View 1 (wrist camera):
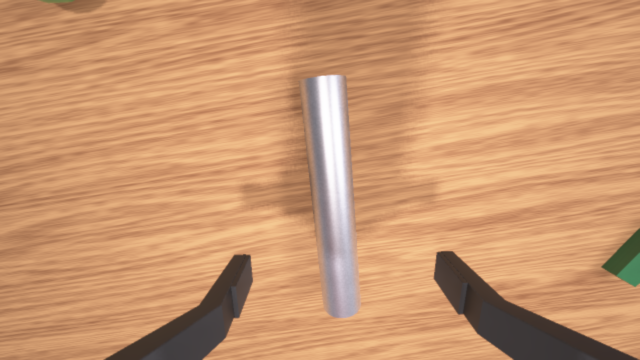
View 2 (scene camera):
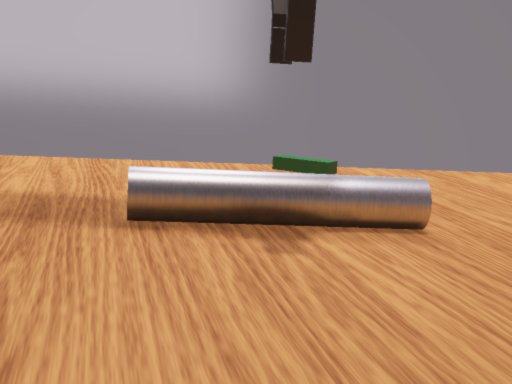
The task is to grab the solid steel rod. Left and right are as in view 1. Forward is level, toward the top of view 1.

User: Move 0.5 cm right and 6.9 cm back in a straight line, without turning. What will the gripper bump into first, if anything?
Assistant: Nothing
